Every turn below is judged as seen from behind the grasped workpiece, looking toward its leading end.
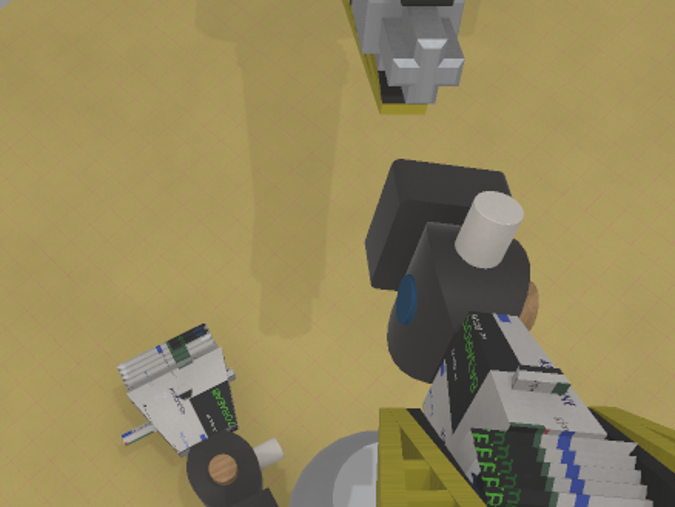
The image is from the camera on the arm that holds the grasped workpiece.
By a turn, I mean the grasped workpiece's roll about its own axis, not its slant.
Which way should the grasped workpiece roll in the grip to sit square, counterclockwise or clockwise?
counterclockwise
